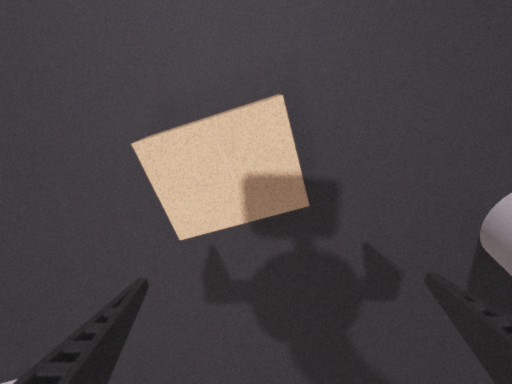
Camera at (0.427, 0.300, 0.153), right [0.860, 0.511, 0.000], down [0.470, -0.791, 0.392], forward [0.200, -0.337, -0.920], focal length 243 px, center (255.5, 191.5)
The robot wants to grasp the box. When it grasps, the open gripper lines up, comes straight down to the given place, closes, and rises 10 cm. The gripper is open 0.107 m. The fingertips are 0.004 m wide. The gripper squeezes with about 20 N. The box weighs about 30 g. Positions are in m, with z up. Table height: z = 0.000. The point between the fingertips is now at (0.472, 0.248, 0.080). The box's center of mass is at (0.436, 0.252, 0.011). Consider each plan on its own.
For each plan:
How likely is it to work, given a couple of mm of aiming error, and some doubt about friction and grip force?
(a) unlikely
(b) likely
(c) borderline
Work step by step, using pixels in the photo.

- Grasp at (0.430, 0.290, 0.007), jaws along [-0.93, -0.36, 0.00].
Open fingertips: (156, 91) and (342, 125)
Their height above the table: 0.007 m
Way in: clear.
The fingers overlap it by 0.014 m from their tips.
They meet a corner or a slope.
That's too steep for friction to hold.
Answer: a

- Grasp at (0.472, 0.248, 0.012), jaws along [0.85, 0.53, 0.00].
Open fingertips: (191, 205) and (357, 201)
Their height above the table: 0.012 m
Way in: a finger hits the box at (182, 215).
Answer: a
